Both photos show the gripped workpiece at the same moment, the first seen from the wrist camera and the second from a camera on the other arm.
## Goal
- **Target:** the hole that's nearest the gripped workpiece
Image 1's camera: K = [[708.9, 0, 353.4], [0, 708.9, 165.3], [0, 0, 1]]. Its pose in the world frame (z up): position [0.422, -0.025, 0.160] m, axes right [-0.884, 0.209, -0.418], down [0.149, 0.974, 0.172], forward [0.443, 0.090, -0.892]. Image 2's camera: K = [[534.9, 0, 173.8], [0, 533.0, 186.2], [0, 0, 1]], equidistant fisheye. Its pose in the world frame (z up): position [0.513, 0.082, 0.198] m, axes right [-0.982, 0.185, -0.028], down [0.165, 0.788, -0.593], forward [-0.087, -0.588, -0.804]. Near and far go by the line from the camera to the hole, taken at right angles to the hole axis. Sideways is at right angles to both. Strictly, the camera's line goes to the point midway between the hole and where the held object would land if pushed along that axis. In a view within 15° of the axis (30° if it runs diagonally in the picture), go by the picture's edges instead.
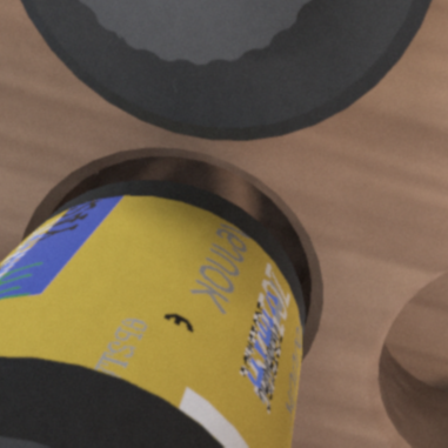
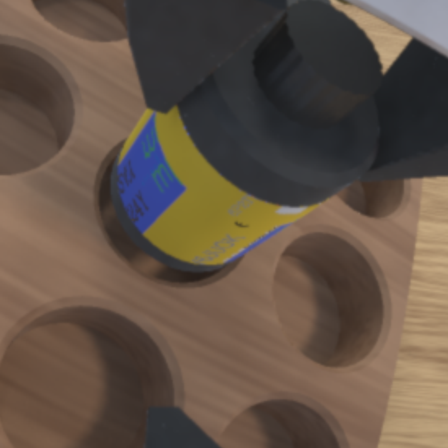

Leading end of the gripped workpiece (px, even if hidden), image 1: (164, 308)
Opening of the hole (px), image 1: (171, 292)
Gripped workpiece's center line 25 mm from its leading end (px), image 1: (111, 415)
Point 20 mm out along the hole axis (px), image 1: (134, 367)
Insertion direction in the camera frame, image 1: [0.00, -0.32, 0.95]
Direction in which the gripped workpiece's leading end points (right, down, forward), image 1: [0.00, -0.32, 0.95]
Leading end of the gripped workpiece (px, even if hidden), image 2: (184, 198)
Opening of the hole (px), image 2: (177, 204)
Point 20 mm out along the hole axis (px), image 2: (208, 173)
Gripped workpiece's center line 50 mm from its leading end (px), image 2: (284, 98)
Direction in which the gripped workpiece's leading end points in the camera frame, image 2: [-0.38, 0.42, 0.83]
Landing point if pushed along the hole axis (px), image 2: (177, 204)
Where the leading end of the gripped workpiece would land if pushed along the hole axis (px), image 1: (172, 292)
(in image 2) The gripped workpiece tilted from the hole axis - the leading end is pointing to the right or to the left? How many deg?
0°
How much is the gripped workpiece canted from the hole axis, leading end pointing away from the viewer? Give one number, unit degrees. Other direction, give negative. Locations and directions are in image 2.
0
